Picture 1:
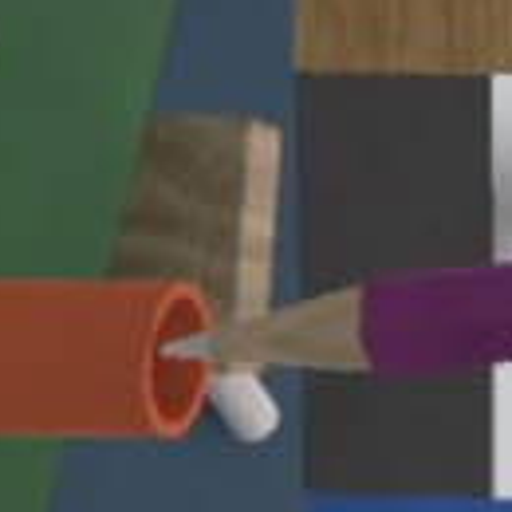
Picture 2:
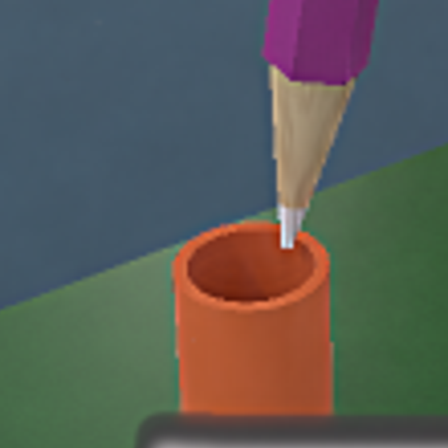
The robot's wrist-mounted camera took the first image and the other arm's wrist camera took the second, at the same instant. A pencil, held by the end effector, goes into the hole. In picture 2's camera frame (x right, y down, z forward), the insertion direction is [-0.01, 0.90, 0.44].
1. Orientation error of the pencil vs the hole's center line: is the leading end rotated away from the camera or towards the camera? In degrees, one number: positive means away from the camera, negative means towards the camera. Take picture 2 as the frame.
1
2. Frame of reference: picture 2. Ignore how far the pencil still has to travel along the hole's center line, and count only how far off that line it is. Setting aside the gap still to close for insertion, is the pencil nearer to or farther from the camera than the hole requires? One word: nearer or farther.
farther
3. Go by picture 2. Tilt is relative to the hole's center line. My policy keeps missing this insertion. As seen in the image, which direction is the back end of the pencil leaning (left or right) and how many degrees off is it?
Right, 9 degrees
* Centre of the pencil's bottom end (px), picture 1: [163, 350]
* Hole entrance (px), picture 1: [179, 359]
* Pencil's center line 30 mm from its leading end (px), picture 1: [443, 318]
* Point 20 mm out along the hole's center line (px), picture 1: [365, 362]
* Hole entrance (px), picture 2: [251, 265]
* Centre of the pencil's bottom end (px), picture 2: [286, 246]
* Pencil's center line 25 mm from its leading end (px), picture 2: [317, 43]
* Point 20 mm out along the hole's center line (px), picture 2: [243, 100]
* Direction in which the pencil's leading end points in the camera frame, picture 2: [-0.16, 0.88, 0.44]
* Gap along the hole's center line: 0.2 mm
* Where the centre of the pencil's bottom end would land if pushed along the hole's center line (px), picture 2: [287, 248]
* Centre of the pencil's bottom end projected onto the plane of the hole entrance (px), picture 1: [160, 350]
